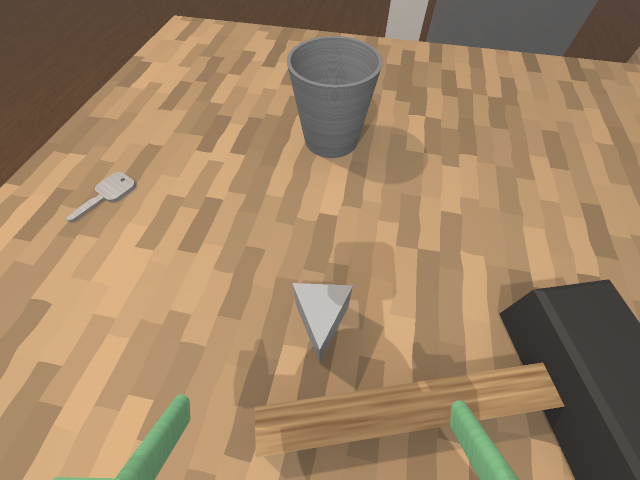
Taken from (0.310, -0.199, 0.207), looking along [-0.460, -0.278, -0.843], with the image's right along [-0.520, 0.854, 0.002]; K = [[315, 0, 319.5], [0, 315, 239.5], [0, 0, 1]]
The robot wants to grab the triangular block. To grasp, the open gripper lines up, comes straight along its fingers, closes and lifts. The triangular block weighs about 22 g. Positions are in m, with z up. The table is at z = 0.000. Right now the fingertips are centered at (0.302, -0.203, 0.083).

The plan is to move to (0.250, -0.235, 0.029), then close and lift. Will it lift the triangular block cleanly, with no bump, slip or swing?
Yes.

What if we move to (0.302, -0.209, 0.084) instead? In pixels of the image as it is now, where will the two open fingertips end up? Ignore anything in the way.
(178, 397) and (434, 403)

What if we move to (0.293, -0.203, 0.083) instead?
(208, 385) and (456, 390)
